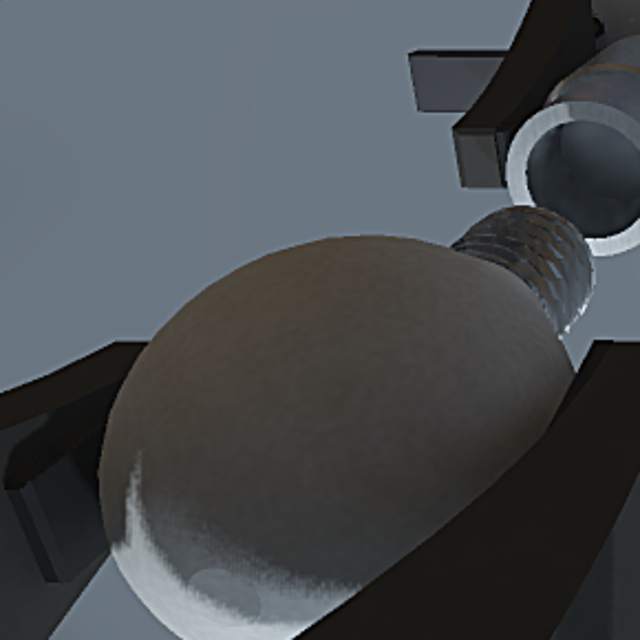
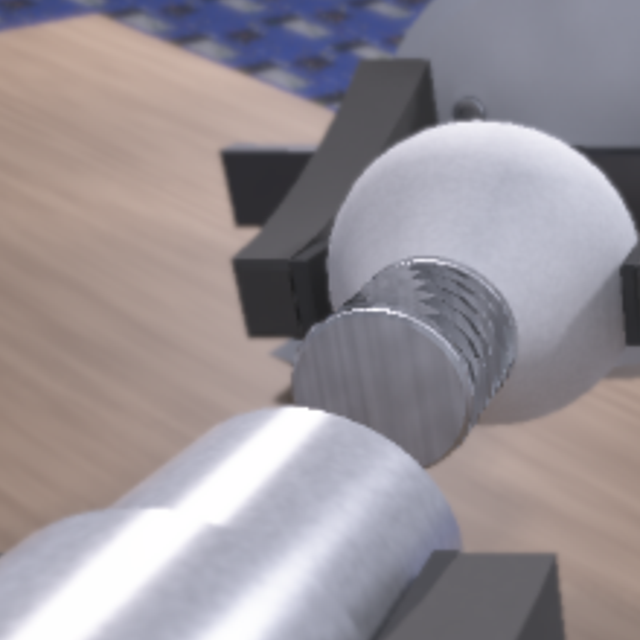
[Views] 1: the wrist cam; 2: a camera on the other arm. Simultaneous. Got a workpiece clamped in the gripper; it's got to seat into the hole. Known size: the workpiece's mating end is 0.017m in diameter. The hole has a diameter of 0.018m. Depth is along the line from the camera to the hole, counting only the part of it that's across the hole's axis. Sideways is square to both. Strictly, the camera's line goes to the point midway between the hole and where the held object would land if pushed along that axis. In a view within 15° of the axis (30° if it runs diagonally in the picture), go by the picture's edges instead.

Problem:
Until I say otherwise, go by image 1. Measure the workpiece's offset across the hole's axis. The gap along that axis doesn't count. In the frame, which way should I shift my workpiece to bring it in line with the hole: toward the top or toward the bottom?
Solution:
top
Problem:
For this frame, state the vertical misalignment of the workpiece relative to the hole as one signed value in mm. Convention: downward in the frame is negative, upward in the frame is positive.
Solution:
-4.5 mm
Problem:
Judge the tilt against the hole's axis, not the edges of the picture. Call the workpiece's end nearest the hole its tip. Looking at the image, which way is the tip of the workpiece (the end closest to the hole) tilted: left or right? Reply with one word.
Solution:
right
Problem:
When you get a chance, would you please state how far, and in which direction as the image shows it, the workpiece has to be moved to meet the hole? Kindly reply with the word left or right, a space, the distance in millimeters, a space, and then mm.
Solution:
right 2.1 mm
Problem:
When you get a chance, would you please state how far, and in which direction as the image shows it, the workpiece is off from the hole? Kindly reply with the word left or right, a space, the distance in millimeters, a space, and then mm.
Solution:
left 2.1 mm
